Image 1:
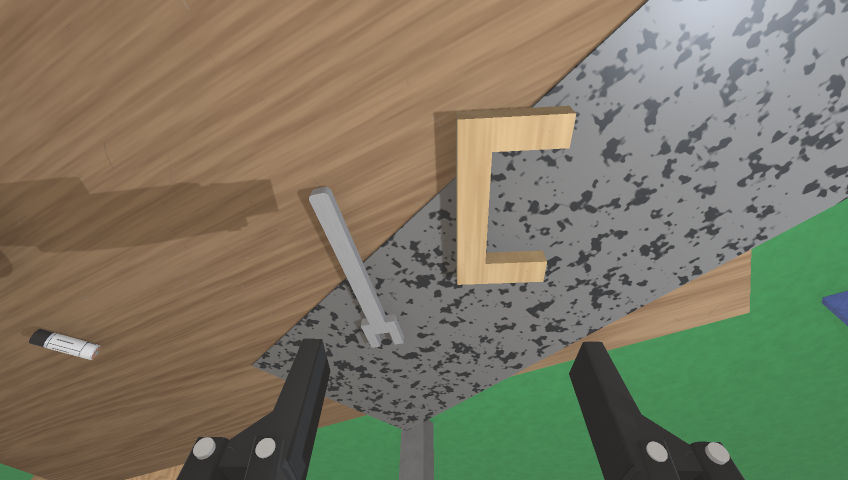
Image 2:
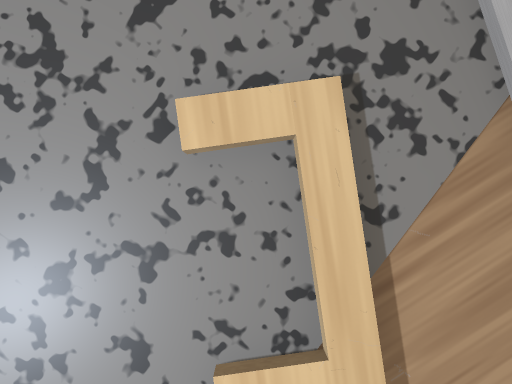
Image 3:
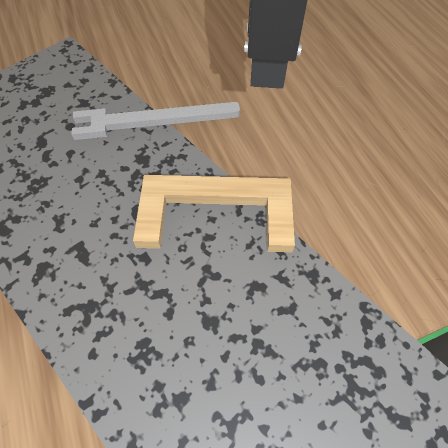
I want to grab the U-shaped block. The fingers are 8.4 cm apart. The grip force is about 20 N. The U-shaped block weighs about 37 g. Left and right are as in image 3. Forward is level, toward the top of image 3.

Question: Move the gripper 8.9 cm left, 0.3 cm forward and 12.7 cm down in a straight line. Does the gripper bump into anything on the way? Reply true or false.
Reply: false
